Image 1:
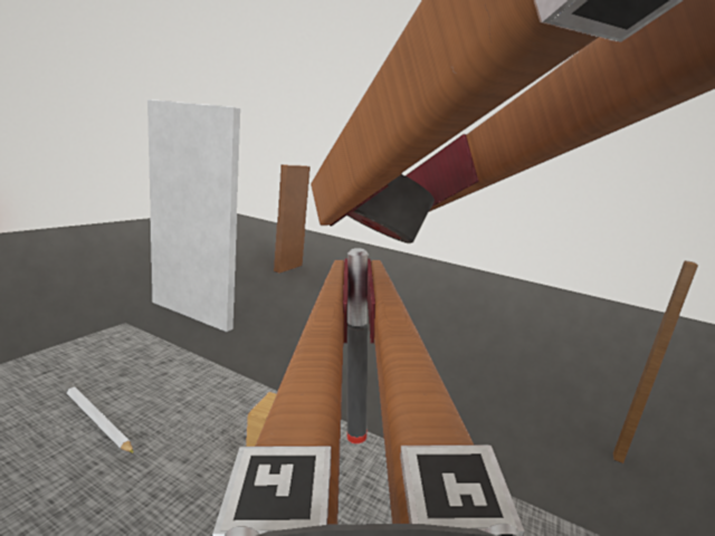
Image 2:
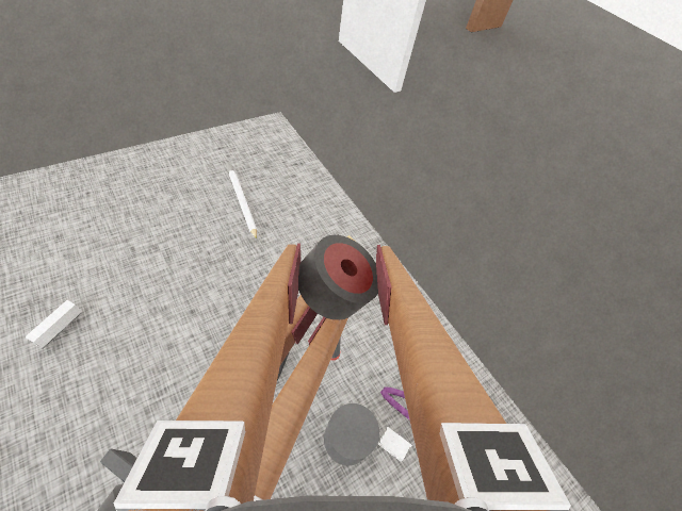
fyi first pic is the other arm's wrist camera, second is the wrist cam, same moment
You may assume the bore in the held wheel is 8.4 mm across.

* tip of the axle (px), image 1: [357, 250]
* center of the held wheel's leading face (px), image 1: [371, 224]
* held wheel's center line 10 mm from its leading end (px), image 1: [383, 199]
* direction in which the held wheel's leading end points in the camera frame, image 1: [-0.44, 0.90, 0.00]
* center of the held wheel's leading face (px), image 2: [328, 286]
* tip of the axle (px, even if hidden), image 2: [335, 276]
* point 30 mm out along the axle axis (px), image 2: [337, 237]
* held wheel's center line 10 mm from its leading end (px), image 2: [340, 275]
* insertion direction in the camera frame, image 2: [-0.03, 0.63, 0.78]
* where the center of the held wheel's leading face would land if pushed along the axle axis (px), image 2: [328, 302]
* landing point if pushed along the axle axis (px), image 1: [370, 259]
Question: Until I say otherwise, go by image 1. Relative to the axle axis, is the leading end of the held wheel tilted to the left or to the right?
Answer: left
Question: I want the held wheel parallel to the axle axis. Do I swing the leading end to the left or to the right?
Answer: right
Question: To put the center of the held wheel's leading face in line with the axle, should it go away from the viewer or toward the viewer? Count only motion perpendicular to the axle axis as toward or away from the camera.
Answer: away
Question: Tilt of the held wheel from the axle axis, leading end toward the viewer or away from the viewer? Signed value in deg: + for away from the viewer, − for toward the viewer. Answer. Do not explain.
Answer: -17
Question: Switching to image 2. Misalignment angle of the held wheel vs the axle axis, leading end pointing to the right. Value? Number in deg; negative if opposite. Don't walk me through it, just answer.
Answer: -30
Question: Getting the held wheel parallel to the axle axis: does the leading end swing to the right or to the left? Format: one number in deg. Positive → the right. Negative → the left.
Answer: 30
